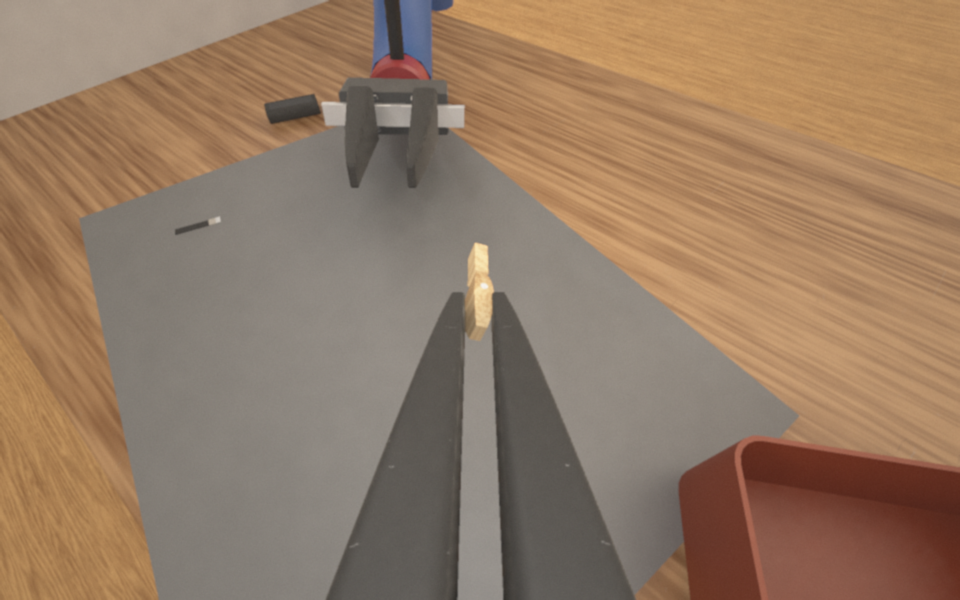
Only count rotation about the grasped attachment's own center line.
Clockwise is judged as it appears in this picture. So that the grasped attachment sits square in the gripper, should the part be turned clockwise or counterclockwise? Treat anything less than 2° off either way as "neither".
Counterclockwise

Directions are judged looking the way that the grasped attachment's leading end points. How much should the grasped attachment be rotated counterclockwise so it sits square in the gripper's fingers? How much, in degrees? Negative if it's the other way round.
19

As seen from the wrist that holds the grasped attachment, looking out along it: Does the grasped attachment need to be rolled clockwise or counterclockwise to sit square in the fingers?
Counterclockwise

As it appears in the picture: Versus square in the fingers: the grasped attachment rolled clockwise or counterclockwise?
Clockwise
